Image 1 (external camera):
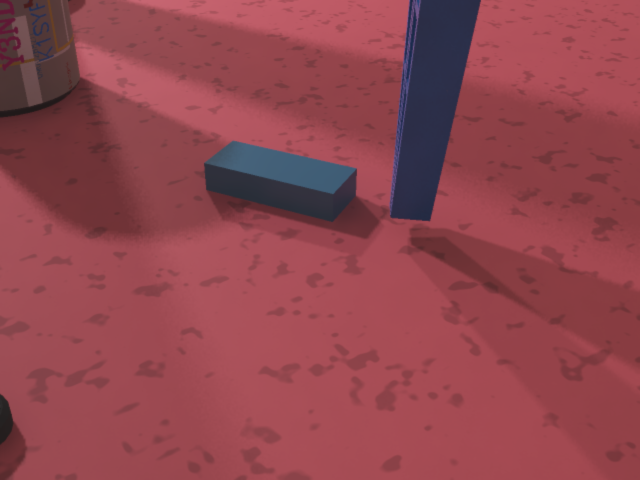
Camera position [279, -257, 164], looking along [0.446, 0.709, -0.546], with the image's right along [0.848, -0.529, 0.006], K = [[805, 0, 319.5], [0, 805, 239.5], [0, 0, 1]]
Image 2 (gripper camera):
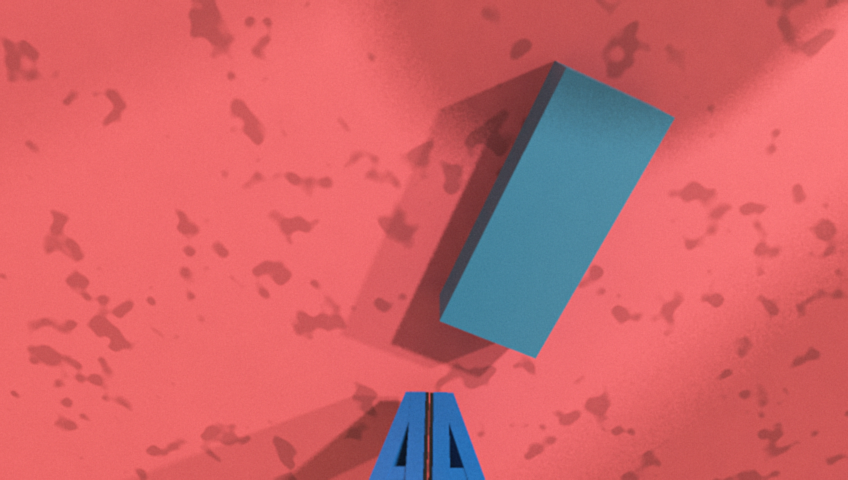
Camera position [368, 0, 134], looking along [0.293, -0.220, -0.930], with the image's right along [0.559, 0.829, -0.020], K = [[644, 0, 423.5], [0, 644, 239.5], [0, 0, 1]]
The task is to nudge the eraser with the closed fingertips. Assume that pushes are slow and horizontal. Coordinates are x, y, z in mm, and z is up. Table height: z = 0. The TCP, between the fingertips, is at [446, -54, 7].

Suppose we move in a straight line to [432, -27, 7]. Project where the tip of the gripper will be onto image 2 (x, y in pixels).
[493, 316]

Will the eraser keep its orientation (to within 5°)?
Yes.
